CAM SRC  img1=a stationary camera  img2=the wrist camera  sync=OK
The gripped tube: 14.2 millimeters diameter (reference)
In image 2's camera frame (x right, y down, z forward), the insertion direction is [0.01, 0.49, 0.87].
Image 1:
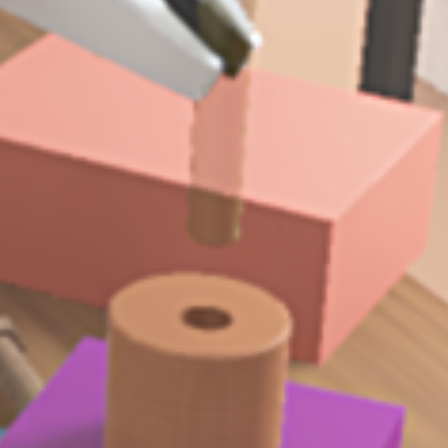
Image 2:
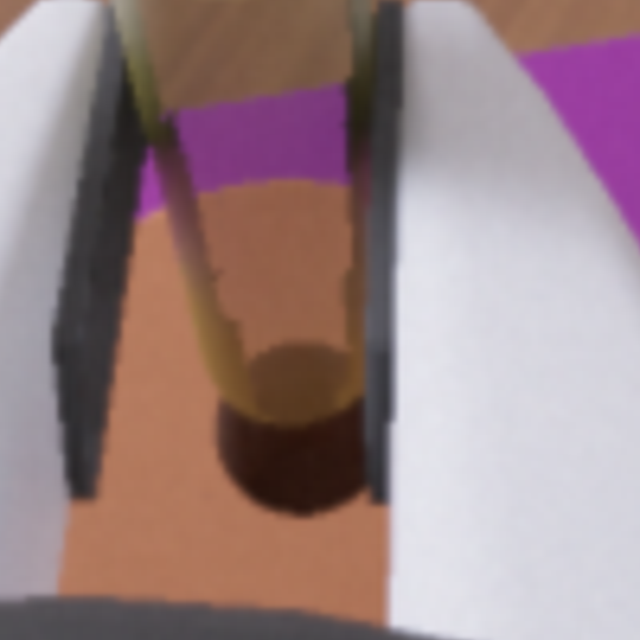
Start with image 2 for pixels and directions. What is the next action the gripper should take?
It's lined up and straight, so slide it straight in.

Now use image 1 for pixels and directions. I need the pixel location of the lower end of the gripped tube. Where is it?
[212, 236]

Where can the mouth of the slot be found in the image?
[206, 318]

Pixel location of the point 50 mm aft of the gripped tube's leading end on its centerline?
[224, 56]

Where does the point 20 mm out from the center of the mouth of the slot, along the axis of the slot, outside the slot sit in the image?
[210, 251]

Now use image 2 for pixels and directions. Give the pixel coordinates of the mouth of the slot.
[302, 427]

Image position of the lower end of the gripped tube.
[292, 336]

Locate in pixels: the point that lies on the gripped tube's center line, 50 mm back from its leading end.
[255, 72]

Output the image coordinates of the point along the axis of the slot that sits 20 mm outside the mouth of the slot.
[293, 355]

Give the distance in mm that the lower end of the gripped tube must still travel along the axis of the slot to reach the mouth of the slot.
24.4 mm

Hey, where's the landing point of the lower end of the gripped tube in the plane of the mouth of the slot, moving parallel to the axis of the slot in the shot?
[304, 425]

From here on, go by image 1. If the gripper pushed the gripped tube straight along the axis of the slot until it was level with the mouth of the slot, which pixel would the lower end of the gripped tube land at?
[206, 318]
